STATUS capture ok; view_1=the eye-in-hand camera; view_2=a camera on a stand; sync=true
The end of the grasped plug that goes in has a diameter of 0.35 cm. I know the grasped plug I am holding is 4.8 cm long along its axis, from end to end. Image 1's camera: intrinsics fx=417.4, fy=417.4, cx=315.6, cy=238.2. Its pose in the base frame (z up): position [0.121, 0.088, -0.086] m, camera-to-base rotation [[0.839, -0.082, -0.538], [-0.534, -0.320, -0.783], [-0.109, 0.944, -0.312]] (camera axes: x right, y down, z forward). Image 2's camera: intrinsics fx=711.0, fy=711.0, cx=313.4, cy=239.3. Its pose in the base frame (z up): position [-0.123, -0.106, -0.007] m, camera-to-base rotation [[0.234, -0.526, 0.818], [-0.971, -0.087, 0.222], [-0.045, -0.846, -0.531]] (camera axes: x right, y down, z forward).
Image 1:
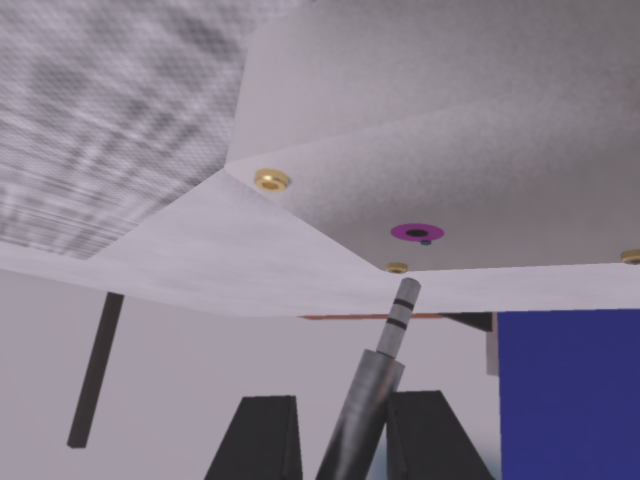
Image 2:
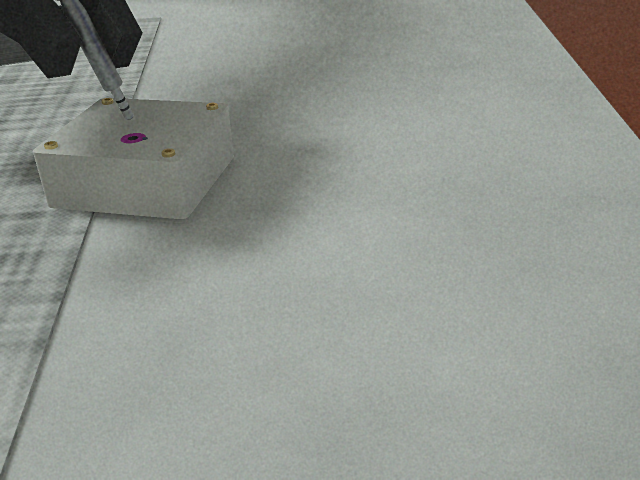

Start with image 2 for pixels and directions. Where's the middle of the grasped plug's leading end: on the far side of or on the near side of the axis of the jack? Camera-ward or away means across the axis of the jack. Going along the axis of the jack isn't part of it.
near side

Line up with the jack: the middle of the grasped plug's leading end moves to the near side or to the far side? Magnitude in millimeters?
far side, 1.1 mm

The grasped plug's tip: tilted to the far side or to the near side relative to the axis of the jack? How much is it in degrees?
far side, 8°

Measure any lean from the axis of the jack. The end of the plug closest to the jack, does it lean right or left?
It leans right.

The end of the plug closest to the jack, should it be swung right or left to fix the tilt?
It should be swung left.
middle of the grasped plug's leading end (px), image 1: (412, 280)
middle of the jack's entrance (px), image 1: (417, 233)
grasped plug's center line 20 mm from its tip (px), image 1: (371, 393)
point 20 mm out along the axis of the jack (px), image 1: (412, 348)
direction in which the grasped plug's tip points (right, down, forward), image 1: [0.39, -0.87, 0.28]
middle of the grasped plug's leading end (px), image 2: (130, 117)
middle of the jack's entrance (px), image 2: (133, 138)
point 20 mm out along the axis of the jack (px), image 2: (122, 86)
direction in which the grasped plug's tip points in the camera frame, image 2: [0.25, 0.69, 0.68]
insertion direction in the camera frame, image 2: [0.05, 0.85, 0.53]
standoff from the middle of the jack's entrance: 8.4 mm
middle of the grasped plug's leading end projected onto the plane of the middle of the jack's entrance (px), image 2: (134, 139)
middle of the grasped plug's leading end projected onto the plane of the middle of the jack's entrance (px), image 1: (414, 234)

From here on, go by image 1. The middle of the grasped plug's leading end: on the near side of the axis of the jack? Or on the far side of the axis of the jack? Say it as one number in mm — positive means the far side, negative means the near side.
1.1

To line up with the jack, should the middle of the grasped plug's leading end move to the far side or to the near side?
near side
